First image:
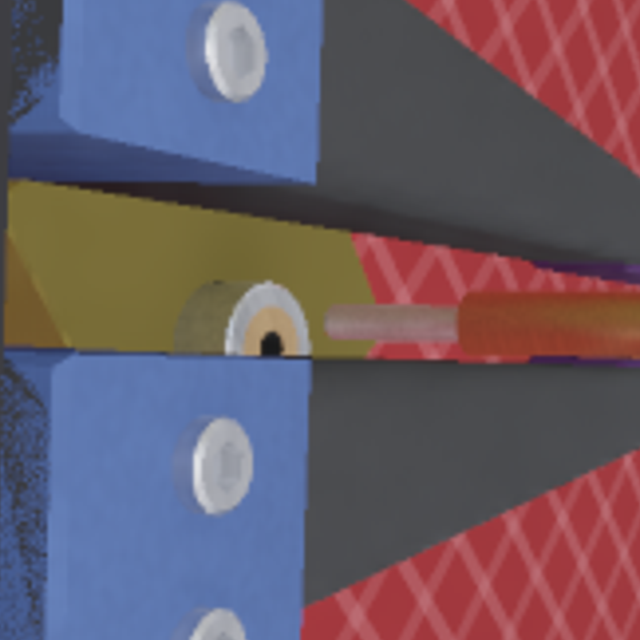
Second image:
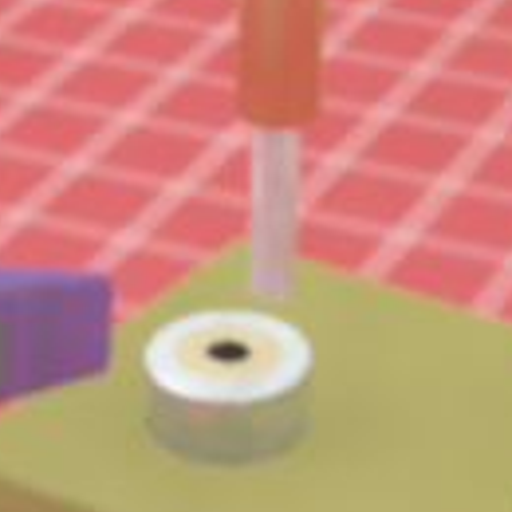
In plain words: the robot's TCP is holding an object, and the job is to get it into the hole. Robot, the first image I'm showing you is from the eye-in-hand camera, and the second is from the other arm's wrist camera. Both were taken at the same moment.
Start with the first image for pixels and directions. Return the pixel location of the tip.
(330, 322)

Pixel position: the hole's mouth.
(271, 349)

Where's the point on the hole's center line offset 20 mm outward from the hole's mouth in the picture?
(425, 356)

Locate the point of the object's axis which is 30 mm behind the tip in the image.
(573, 325)

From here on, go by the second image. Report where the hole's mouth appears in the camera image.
(228, 352)

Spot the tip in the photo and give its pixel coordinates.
(271, 293)

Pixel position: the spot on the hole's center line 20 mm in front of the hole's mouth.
(228, 154)

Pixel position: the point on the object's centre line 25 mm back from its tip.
(280, 37)

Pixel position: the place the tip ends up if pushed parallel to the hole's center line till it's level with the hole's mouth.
(270, 355)

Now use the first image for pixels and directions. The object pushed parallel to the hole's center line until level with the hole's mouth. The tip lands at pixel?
(282, 320)

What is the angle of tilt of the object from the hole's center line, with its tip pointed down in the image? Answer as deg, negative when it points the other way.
1

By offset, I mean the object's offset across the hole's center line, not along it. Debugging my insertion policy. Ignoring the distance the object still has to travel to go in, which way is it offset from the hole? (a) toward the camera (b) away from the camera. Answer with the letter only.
b

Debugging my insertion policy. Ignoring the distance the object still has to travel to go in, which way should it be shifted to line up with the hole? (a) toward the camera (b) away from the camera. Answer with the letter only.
a

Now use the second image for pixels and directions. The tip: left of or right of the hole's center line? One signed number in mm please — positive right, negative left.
4
